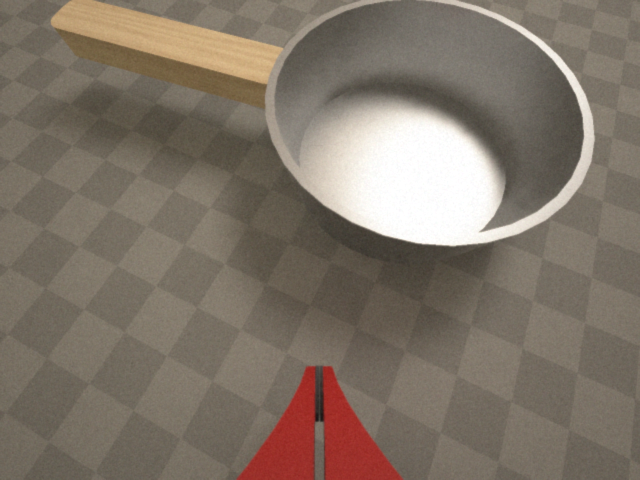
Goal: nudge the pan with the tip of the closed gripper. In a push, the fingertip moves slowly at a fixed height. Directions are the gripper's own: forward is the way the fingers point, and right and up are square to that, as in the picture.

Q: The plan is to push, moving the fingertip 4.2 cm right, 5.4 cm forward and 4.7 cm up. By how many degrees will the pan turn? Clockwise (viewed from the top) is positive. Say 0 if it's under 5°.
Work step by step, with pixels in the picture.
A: The push goes from (319, 370) to (422, 175).
In the picture, it goes mostly up.
The center of mass is at (387, 136). Projected to the push's height, it's at (392, 121).
The push's line passes right of the center of mass.
Pushing up, right of the center of mass, turns it counterclockwise.
Answer: -16

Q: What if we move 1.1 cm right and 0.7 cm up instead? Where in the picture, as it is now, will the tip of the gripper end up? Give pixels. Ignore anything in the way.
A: (353, 354)

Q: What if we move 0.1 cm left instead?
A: (316, 370)

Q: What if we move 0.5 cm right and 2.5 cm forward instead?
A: (333, 317)

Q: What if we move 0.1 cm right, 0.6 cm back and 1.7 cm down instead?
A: (322, 420)

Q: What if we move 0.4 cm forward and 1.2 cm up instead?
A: (319, 332)
